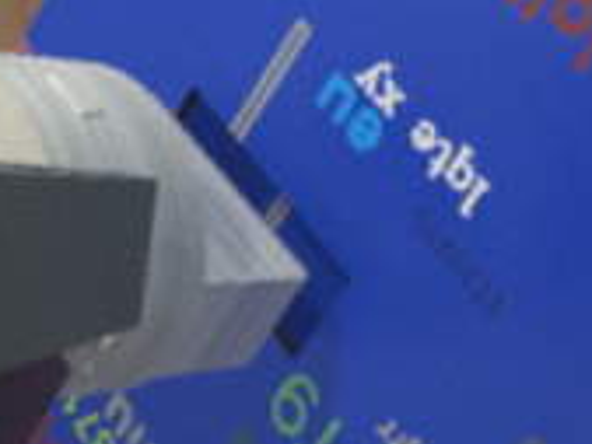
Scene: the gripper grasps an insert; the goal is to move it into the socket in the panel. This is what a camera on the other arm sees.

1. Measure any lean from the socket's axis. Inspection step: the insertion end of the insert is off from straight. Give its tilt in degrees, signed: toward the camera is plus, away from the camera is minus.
-2°

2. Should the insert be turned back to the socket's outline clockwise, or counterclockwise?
clockwise

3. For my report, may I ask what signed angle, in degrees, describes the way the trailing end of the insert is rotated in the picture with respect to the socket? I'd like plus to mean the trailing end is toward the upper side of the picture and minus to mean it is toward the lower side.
+2°
